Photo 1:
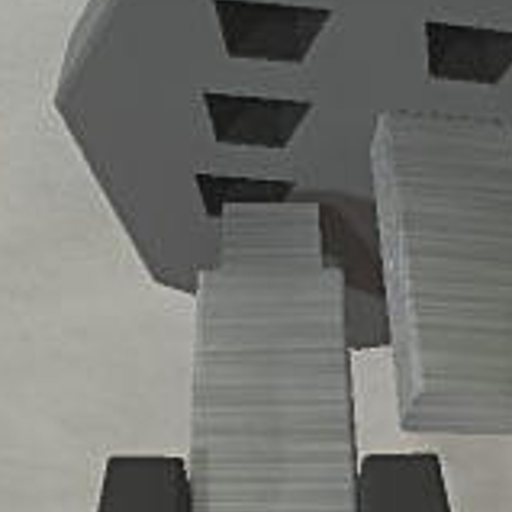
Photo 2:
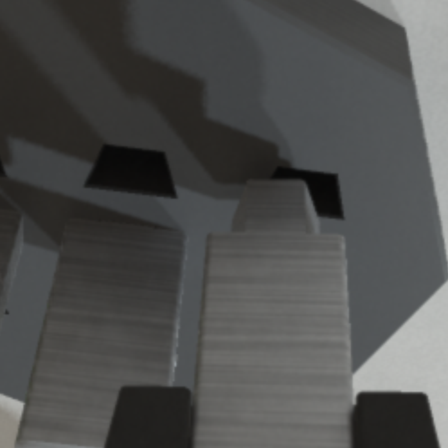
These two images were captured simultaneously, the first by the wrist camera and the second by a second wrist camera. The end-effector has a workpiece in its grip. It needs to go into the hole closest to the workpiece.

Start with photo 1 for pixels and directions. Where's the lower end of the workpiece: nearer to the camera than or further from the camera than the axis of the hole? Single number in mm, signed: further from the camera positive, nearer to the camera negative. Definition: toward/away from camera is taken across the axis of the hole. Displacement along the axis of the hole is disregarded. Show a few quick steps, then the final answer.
Photo 1: tip at (270, 220), hole at (242, 199)
Photo 2: tip at (275, 198), hole at (302, 192)
Let g be the gap along the axis, d the offset away from photo 1's camera, and s the offset to the right in photo 1
s ≈ 4.3 mm
In photo 1 it looks 3.1 mm out along the axis: 0.72 g + 0.69 d - 0.01 s = 3.1
In photo 2 it looks 0.9 mm out along the axis: 0.63 g - 0.78 d - 0.05 s = 0.9
Solving: g = 3.2 mm, d = 1.2 mm
Answer: 1.2
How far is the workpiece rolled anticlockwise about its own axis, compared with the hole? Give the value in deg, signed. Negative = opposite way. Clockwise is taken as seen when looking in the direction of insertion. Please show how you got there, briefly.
Across its tip, its midline runs from (227, 220) to (313, 219)
Matched to the hole, that would run from (227, 216) to (313, 223)
So it's rolled about 8° anticlockwise
Answer: 8
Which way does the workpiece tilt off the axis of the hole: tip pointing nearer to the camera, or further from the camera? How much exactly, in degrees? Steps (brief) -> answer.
If it were straight, the workpiece would be seen about 48° from end-on
It's seen about 48° from end-on
Its back end leans 48 - 48 = 0°
Answer: 0°
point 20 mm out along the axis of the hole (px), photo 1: (240, 304)
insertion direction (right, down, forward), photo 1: [-0.01, -0.72, 0.69]
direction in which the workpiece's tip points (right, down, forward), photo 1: [-0.01, -0.72, 0.69]
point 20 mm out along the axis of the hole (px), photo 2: (303, 279)
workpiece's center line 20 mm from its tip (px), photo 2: (274, 287)
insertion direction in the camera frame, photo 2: [0.03, -0.67, 0.74]
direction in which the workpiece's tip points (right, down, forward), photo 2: [0.03, -0.67, 0.74]
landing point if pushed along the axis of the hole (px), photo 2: (276, 185)
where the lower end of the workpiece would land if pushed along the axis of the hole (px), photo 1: (270, 204)
